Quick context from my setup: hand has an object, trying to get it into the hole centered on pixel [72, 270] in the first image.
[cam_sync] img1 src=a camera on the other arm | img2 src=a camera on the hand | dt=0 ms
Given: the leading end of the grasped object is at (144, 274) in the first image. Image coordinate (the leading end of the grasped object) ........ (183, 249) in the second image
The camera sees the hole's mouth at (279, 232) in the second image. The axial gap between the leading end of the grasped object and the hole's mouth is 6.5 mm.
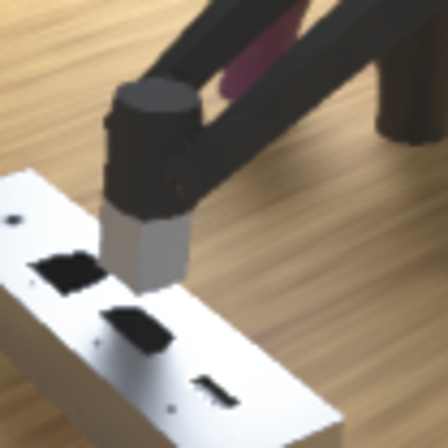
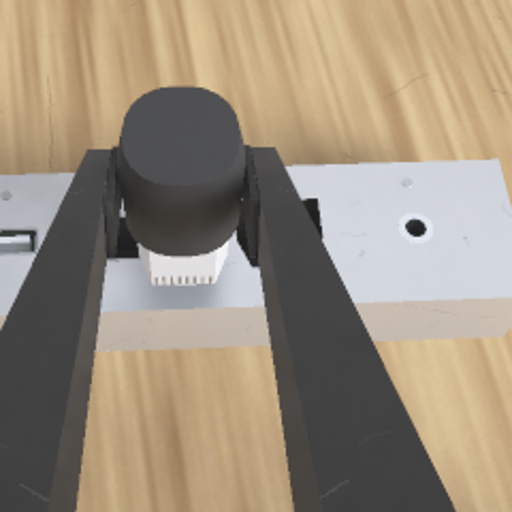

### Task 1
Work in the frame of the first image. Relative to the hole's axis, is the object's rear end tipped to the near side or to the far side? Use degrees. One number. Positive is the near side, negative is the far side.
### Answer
-2
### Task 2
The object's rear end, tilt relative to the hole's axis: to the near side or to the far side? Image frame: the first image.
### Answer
Far side
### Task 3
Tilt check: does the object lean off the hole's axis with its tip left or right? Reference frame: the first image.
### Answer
Left
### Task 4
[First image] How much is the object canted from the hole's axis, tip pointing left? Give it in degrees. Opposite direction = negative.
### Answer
4
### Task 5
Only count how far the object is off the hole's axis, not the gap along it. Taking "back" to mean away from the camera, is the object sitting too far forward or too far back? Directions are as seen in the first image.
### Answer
too far forward
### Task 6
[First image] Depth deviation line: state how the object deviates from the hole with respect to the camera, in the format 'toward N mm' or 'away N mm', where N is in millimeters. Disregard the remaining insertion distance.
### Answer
toward 12.4 mm
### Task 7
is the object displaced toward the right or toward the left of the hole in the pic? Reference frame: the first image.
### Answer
toward the right
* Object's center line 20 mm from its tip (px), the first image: (151, 187)
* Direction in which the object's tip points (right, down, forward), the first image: [-0.06, 0.89, 0.45]
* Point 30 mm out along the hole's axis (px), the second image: (295, 141)
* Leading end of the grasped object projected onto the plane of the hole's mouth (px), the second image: (183, 265)
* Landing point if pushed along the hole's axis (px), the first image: (144, 300)
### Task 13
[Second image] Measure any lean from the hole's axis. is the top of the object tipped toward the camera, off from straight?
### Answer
yes
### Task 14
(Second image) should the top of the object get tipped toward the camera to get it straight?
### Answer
no
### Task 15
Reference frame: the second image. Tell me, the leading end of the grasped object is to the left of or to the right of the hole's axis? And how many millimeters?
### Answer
Left, 17.4 mm
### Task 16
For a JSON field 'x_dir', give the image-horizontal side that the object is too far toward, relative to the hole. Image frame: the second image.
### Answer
left
